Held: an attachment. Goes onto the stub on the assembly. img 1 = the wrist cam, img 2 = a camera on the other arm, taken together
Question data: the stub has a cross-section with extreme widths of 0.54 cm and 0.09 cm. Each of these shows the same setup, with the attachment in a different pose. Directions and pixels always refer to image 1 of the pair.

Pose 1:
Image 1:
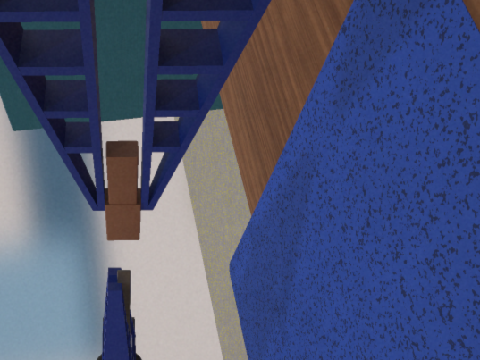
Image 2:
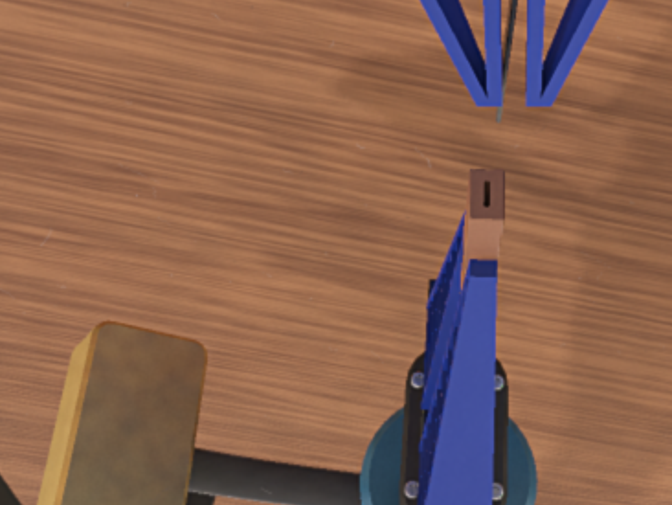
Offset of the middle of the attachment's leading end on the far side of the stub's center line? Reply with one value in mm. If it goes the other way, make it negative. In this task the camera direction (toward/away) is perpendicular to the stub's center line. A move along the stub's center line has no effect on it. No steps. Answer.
0.0

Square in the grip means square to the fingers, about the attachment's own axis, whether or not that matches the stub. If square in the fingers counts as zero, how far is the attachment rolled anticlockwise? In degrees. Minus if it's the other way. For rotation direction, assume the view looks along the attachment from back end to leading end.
0

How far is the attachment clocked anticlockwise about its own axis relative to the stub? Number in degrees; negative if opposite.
0

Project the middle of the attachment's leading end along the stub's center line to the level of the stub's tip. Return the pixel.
[123, 270]

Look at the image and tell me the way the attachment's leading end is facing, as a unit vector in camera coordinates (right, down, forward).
[-0.01, 0.52, 0.85]

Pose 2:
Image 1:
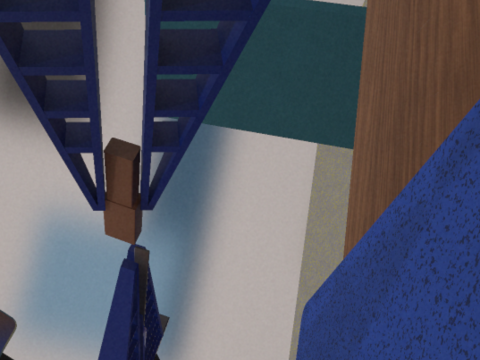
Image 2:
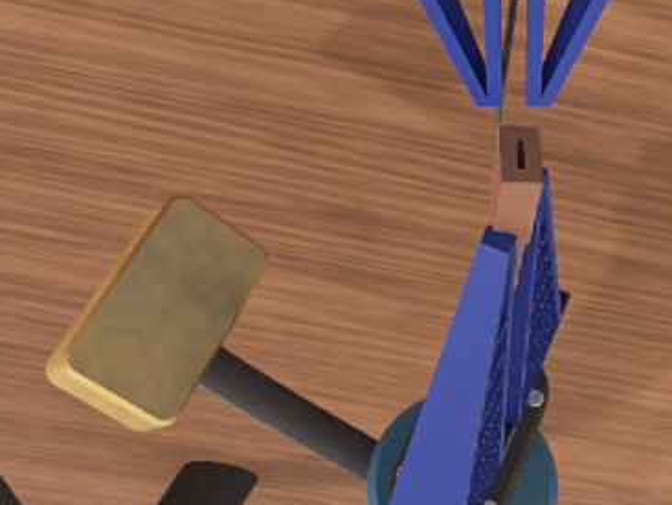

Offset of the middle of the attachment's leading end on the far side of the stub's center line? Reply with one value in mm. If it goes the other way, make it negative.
6.4

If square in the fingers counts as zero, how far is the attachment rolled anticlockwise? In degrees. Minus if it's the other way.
-24

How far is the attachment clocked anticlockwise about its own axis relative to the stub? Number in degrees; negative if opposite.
-2

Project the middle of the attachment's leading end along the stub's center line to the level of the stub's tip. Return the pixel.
[123, 232]

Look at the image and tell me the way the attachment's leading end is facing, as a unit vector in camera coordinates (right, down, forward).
[-0.01, 0.52, 0.85]
